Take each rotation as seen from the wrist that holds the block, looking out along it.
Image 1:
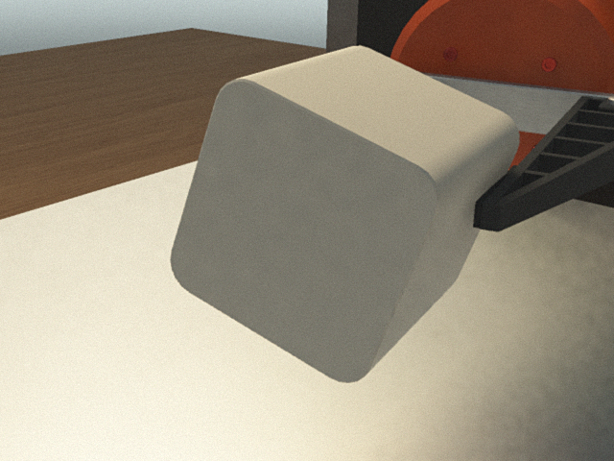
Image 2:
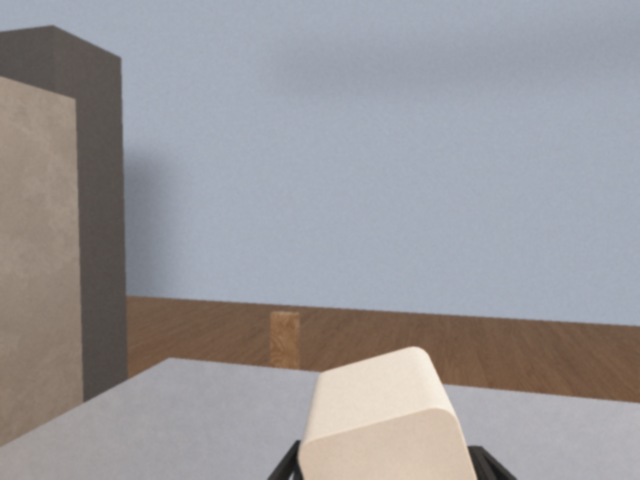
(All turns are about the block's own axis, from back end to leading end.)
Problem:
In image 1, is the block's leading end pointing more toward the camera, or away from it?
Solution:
Toward
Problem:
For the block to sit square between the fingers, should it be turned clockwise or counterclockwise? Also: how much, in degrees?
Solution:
Clockwise, 18 deg
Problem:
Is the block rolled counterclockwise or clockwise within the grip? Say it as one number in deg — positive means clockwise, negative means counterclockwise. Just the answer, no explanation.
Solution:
-18
